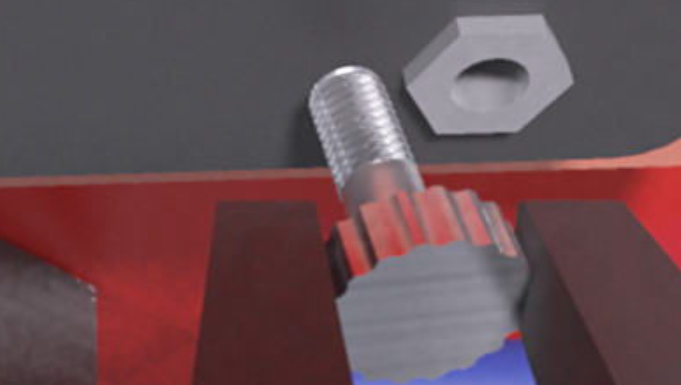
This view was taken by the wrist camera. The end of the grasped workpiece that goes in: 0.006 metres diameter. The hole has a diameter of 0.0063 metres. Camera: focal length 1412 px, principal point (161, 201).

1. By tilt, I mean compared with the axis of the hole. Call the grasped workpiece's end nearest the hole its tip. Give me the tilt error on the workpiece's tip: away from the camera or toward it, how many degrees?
Away from the camera, 5°
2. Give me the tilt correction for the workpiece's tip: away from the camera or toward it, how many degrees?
Toward the camera, 5°
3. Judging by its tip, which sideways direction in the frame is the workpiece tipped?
Left
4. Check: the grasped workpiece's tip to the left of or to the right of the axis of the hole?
Left
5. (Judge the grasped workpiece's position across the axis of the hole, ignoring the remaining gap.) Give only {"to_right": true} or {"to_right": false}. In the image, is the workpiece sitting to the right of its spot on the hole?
{"to_right": false}
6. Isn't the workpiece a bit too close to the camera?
Yes
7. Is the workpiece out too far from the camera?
No
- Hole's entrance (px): (490, 85)
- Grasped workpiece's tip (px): (345, 94)
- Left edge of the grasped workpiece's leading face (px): (309, 105)
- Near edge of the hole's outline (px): (486, 59)
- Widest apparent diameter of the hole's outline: 81 px
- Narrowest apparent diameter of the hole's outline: 51 px
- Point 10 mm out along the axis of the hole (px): (514, 183)
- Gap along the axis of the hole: 2 mm
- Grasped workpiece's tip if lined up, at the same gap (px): (495, 107)
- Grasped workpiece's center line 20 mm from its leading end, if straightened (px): (380, 310)
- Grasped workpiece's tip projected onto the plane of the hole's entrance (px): (341, 72)
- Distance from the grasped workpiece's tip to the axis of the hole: 12 mm
